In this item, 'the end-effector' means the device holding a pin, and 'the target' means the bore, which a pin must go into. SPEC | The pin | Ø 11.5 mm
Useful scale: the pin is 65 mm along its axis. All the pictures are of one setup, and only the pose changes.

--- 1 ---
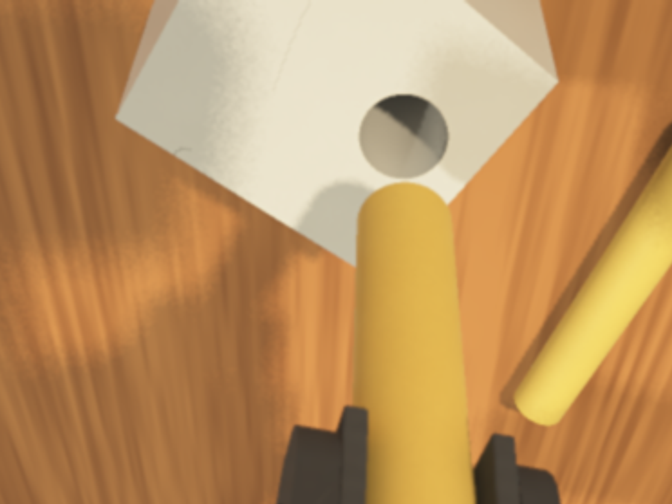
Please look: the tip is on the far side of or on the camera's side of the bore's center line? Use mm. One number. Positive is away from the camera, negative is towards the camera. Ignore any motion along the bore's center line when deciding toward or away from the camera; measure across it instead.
0
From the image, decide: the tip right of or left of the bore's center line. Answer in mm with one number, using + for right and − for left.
0
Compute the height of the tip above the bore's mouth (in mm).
20

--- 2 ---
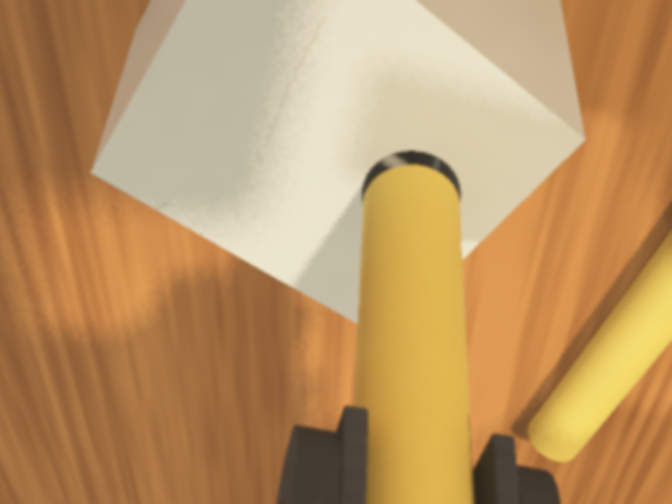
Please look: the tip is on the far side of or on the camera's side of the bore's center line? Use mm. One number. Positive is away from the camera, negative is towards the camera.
0
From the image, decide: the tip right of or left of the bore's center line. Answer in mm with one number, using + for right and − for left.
0
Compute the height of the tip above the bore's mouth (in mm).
2

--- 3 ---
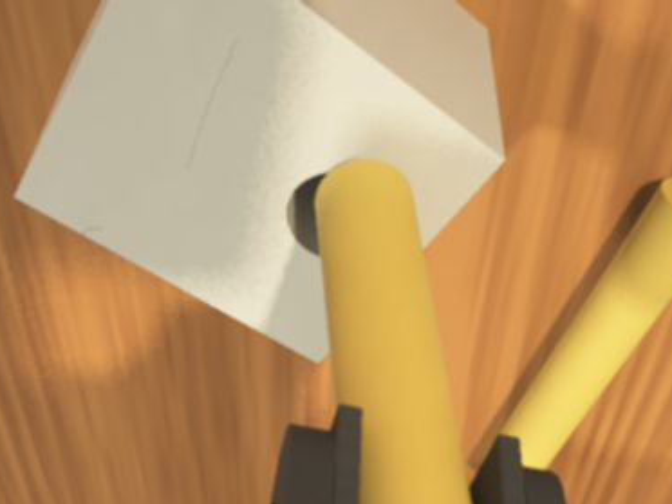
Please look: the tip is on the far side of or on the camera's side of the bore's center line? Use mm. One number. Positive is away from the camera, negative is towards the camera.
-3
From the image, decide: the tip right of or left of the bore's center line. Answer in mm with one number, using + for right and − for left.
3
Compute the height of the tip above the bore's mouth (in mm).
1

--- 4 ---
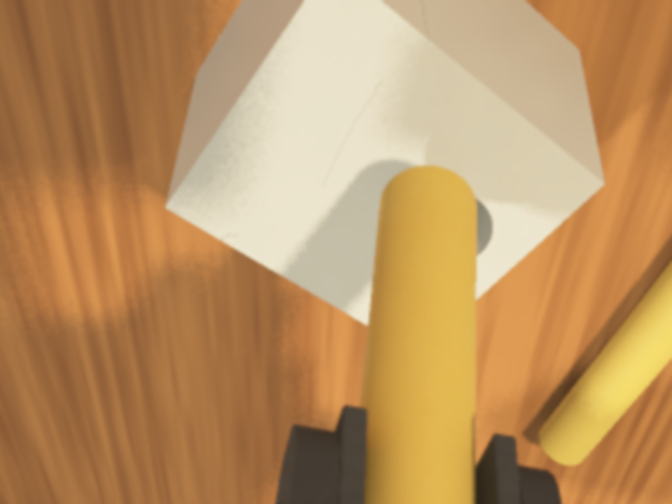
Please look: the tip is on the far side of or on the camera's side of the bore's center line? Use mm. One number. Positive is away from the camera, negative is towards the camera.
-11
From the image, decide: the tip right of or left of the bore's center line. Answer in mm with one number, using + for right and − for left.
-3
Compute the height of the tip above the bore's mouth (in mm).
11

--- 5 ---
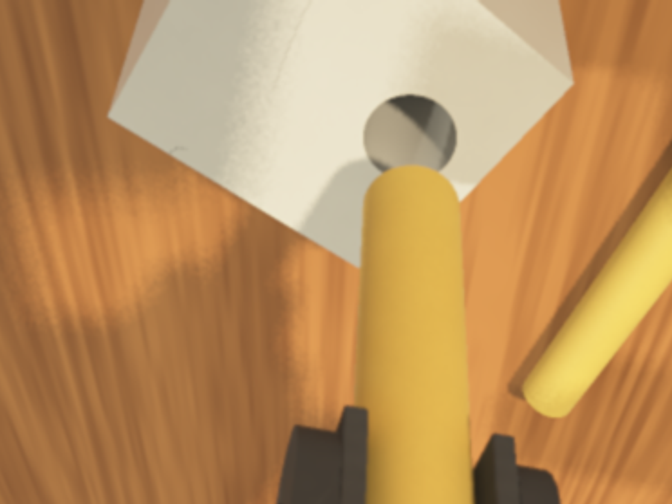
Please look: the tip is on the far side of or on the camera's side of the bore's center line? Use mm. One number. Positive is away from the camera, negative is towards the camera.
0
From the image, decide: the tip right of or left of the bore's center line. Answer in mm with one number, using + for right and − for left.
0
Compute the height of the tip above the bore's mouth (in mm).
14

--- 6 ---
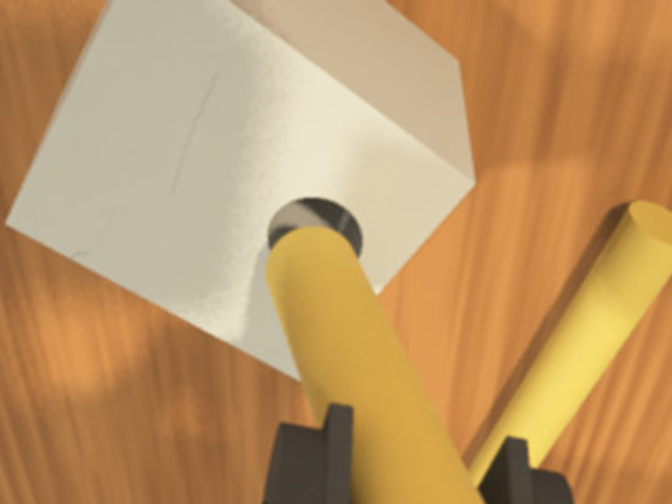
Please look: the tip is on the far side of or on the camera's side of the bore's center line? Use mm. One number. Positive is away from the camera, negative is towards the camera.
2
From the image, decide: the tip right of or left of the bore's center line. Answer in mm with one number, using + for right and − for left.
0
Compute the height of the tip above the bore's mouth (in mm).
4

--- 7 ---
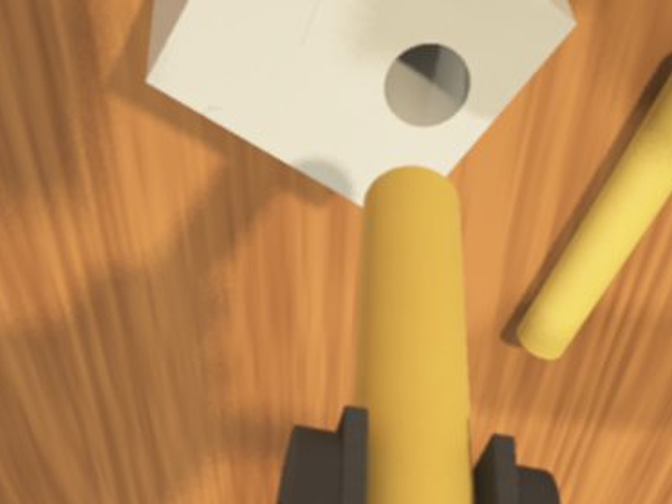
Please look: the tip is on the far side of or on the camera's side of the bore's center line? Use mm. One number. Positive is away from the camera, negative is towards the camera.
-3
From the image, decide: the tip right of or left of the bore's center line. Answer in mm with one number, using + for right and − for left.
-5
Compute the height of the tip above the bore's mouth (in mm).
28

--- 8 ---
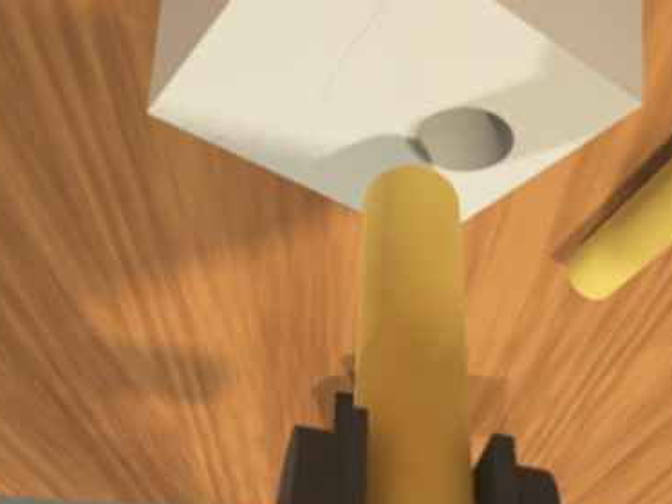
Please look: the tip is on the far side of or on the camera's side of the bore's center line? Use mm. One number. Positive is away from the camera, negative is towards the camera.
0
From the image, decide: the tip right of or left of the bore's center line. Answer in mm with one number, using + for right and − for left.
-6
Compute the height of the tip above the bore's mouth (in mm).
9
